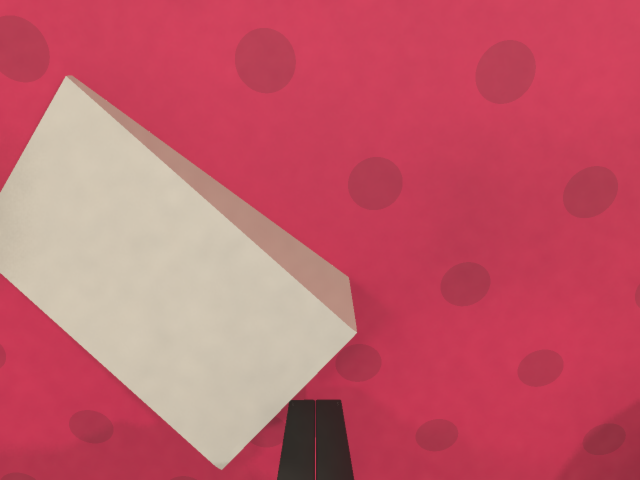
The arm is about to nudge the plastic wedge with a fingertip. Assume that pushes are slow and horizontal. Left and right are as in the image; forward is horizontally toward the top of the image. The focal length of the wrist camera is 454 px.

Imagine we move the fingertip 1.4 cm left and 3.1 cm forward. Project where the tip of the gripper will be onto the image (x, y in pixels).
(265, 328)

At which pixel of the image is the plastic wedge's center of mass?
(194, 300)

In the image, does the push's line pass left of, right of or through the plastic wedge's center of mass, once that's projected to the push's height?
Right of it

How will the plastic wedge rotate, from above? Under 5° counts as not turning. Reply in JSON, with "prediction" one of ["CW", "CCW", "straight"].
{"prediction": "CCW"}

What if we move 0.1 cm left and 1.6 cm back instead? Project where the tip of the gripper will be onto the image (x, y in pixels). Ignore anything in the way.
(313, 451)
